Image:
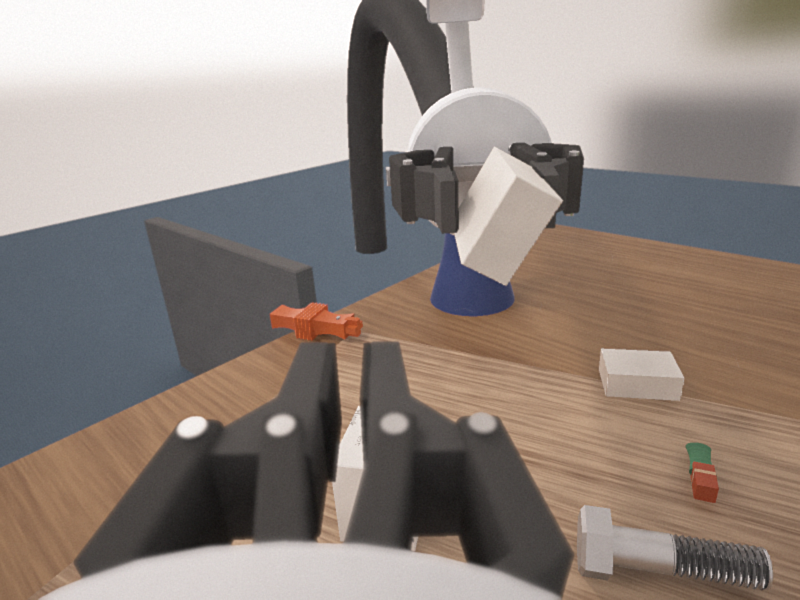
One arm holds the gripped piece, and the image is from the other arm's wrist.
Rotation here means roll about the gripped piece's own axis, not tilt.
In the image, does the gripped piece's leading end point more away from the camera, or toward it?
Toward

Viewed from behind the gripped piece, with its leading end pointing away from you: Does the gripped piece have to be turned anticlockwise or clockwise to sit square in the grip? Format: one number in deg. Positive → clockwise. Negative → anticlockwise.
30

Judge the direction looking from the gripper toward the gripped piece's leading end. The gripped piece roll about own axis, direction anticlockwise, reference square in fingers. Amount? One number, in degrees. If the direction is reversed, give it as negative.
30

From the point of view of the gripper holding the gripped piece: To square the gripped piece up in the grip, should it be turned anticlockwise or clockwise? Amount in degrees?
Clockwise, 30°

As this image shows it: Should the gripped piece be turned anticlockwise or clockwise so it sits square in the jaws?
Anticlockwise
